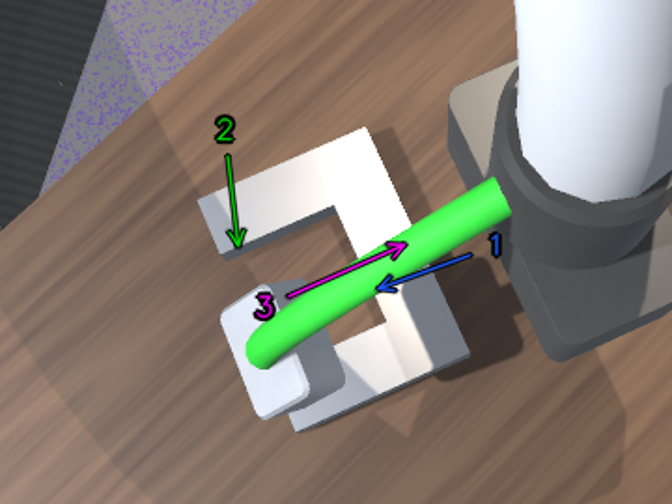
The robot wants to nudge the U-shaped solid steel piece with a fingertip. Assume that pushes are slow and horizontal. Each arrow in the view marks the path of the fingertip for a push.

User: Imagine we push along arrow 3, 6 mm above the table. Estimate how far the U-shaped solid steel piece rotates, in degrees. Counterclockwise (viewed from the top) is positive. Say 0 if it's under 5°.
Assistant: 0
